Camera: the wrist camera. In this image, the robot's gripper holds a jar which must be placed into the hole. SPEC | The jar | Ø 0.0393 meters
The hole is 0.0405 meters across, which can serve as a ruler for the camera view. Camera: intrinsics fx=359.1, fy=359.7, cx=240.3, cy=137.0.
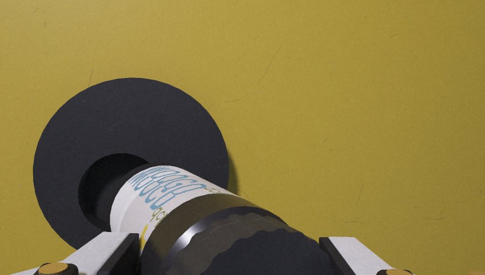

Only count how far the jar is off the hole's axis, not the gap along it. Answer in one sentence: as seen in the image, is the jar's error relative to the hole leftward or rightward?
Its error is rightward.
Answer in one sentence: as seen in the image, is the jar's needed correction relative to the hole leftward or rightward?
Its needed correction is leftward.
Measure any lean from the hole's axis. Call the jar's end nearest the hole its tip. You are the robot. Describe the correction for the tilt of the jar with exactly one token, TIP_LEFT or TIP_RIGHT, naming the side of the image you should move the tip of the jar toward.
TIP_RIGHT
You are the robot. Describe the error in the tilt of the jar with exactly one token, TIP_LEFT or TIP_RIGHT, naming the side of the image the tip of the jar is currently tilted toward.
TIP_LEFT
